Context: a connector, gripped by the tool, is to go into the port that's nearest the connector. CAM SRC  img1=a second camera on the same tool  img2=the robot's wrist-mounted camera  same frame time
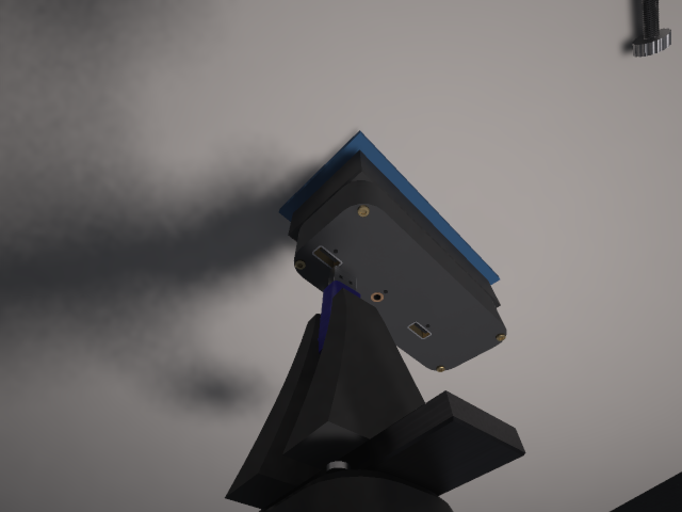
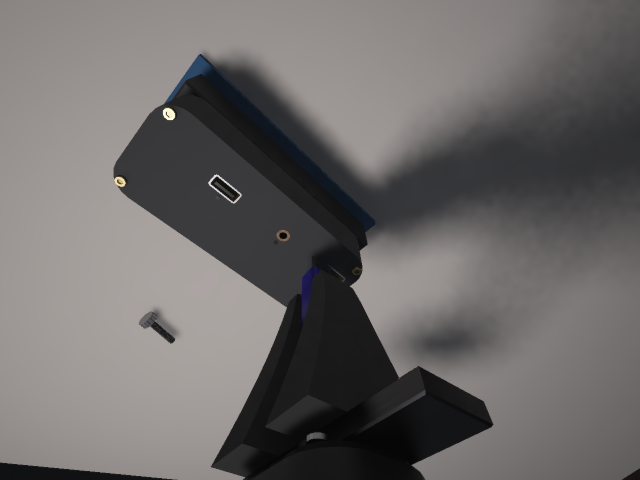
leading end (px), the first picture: [342, 274]
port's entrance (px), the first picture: [327, 257]
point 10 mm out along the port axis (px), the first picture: [326, 272]
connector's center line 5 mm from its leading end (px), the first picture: [342, 281]
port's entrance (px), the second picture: [332, 274]
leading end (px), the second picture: [318, 264]
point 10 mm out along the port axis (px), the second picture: [333, 288]
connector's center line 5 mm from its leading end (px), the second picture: [318, 270]
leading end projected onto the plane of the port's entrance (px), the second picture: [318, 262]
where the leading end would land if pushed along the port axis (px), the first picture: [342, 272]
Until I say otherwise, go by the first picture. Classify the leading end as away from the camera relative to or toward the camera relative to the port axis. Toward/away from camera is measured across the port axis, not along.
away
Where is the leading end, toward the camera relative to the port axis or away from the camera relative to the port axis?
away
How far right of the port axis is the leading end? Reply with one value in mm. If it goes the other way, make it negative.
7.1
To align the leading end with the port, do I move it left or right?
left
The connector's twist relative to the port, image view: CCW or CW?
CCW
